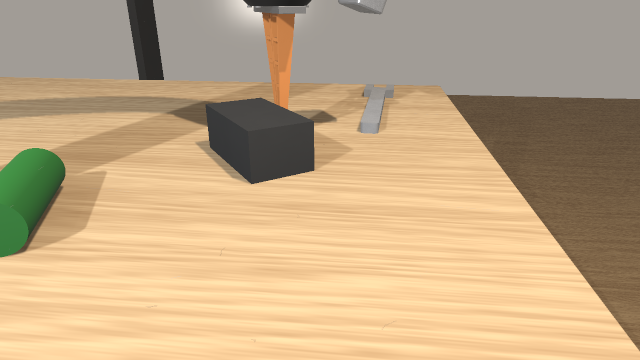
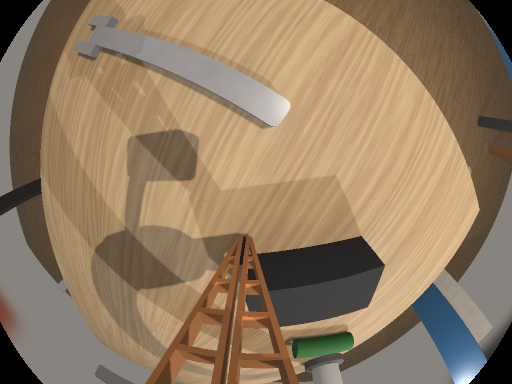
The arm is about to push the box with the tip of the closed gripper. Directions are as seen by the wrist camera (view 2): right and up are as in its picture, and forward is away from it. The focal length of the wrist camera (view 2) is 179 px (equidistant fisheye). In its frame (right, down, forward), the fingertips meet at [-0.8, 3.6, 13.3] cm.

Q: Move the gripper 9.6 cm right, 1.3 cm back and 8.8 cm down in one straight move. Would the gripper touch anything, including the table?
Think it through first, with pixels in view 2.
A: Path of the gripper's tip: [244, 239] to [348, 323]
Height above the table: 0.6 cm to 4.5 cm
After 2.1 cm, a finger hits the box at [282, 289].
Answer: Yes

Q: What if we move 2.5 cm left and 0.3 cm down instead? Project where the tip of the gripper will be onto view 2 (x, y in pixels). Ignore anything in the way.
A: [212, 241]
